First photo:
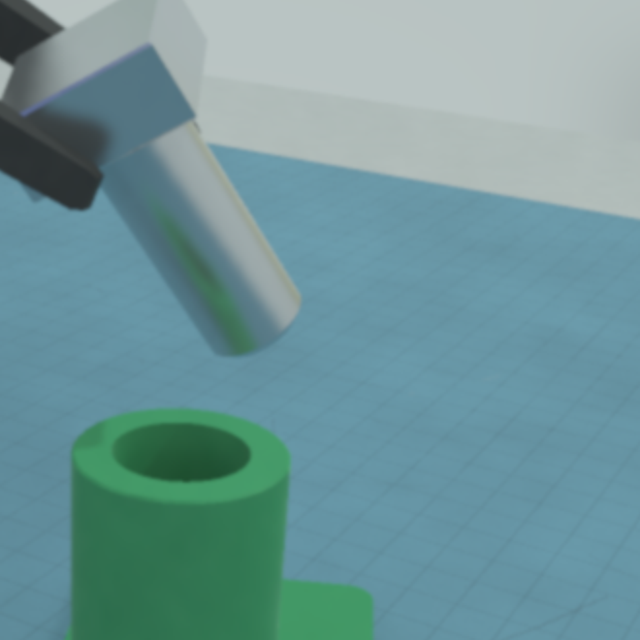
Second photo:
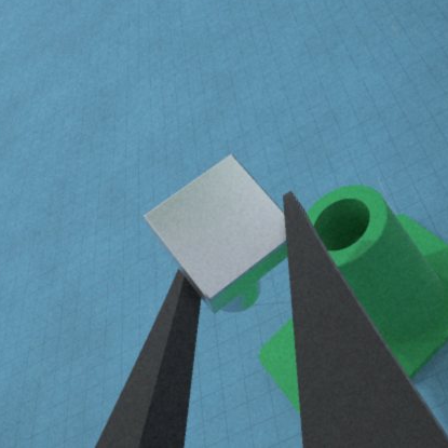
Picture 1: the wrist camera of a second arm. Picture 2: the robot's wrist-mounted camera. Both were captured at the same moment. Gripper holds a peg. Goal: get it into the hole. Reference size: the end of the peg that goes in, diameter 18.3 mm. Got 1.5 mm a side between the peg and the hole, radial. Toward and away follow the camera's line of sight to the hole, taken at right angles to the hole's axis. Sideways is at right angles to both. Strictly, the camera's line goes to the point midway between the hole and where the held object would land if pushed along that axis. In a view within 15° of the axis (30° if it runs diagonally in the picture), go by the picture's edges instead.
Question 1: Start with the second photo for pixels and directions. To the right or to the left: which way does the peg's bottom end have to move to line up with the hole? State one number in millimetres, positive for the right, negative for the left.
41
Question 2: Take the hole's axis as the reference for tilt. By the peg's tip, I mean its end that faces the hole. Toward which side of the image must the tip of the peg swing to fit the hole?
Right
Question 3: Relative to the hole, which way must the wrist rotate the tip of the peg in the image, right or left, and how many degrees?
Right, 13.6 degrees
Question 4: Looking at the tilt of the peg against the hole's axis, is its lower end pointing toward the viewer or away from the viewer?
Away
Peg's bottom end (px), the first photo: (260, 329)
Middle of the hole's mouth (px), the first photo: (181, 451)
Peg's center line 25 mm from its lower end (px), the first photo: (187, 217)
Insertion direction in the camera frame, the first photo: [-0.04, 0.90, 0.43]
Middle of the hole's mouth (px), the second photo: (340, 224)
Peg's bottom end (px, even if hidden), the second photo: (234, 287)
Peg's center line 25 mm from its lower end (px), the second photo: (229, 263)
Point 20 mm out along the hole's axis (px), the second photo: (313, 189)
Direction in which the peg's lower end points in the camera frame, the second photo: [0.03, 0.46, 0.89]
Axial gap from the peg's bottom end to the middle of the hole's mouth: 5 mm
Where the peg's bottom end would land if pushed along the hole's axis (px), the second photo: (242, 295)
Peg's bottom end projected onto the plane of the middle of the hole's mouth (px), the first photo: (258, 358)
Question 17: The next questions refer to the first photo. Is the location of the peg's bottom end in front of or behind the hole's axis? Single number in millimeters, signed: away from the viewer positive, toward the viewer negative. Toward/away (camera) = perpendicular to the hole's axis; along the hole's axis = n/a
40
